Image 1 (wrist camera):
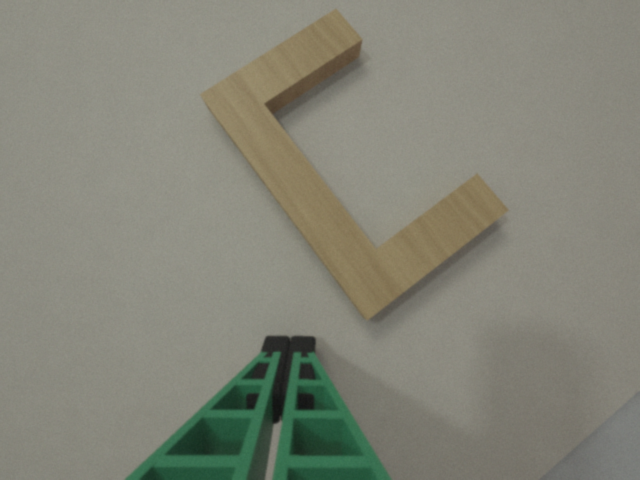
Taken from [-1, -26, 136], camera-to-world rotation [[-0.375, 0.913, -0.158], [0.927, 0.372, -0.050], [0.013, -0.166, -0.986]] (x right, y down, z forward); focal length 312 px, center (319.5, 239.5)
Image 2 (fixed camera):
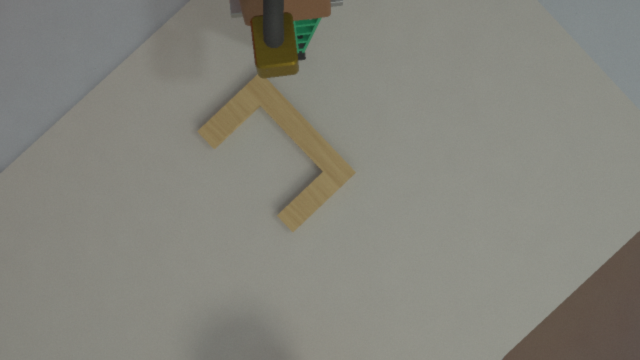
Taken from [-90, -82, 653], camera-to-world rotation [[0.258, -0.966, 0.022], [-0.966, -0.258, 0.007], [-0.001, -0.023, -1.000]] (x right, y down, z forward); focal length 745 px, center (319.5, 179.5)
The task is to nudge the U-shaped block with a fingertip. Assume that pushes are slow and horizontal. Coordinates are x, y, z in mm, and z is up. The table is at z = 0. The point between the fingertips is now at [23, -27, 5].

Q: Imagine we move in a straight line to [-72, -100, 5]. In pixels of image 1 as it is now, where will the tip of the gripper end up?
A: [225, 88]

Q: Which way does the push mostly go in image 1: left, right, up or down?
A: up

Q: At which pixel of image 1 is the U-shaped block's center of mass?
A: [331, 168]

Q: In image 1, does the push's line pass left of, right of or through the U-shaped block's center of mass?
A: Left of it

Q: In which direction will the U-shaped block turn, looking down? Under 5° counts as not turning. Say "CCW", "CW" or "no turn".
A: CW

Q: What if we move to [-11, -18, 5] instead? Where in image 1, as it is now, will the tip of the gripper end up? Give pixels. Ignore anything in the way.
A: [342, 277]

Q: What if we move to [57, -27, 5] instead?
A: [256, 432]

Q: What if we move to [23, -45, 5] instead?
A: [251, 330]
